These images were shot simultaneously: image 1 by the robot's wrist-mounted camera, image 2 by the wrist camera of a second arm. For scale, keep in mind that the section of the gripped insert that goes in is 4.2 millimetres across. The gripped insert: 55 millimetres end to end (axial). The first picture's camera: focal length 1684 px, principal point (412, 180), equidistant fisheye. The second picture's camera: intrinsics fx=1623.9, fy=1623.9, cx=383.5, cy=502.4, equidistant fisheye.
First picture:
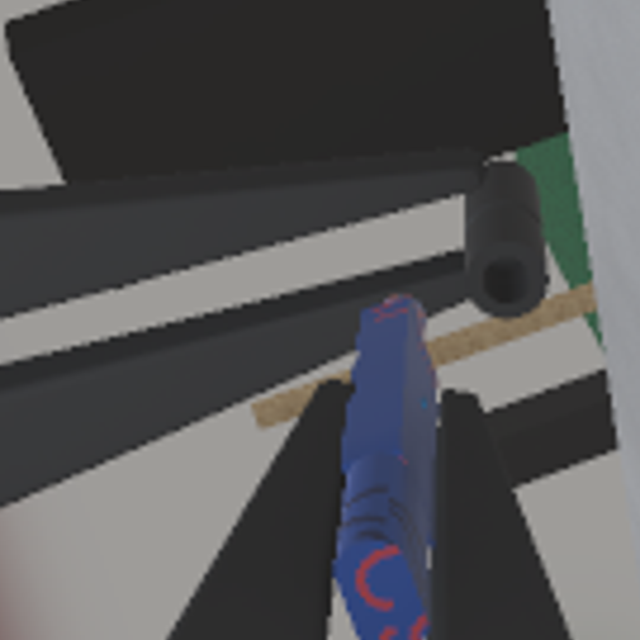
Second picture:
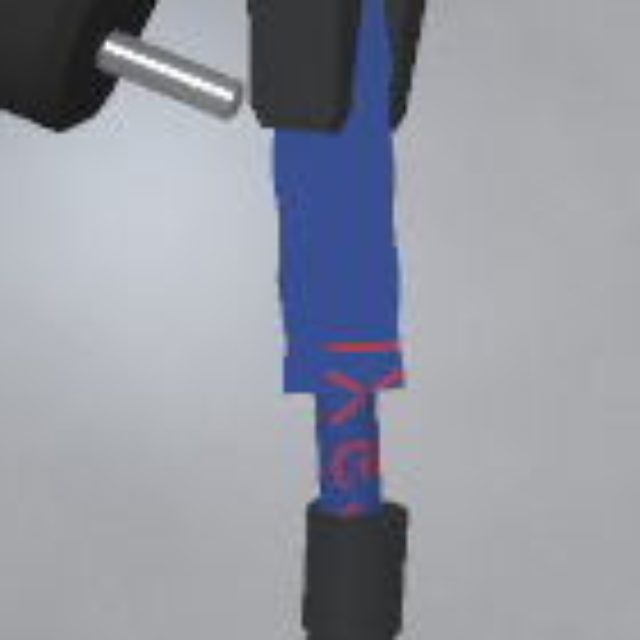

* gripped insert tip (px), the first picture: (401, 317)
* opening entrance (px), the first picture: (506, 280)
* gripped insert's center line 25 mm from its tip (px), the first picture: (394, 418)
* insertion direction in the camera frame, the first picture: [0.03, -0.33, 0.94]
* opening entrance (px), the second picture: (358, 507)
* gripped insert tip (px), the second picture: (351, 509)
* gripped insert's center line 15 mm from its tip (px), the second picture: (340, 287)
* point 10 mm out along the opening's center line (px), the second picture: (365, 373)
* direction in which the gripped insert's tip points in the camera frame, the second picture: [0.05, 0.98, 0.17]
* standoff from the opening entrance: 0.0021 m
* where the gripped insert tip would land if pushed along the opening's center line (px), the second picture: (349, 539)
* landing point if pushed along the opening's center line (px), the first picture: (402, 308)
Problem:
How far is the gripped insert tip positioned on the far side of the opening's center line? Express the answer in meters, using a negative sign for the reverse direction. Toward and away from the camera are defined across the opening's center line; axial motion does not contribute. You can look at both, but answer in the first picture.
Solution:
0.0028
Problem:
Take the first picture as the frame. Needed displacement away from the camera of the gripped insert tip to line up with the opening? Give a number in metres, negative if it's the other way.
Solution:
-0.0028
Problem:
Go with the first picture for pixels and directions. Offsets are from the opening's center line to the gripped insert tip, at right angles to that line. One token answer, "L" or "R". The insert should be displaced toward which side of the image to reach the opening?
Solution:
R
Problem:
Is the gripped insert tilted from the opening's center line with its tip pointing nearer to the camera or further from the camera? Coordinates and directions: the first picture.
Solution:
further
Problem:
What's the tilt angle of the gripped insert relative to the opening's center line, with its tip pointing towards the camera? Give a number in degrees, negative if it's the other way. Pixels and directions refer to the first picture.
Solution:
-7
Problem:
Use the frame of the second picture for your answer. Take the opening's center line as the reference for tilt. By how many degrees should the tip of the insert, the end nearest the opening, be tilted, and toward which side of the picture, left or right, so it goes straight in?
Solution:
6° to the left
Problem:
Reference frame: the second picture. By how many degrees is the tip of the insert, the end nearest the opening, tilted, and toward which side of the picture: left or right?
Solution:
6° to the right
